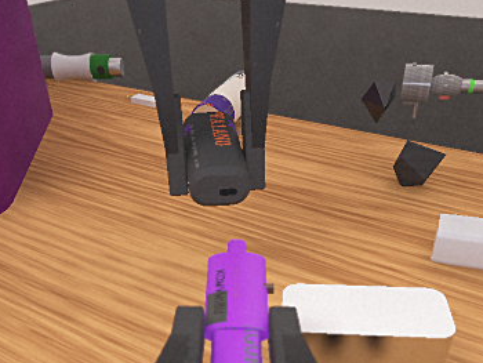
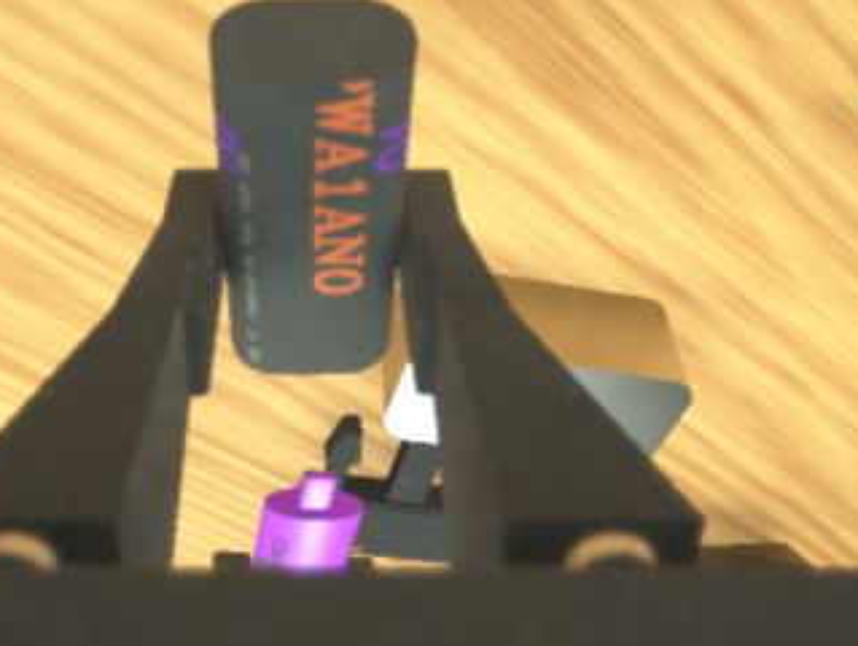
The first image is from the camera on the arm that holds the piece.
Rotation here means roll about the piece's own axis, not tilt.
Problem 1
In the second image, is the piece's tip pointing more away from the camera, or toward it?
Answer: toward
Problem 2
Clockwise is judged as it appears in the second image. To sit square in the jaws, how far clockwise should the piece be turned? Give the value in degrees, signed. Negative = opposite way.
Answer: 0
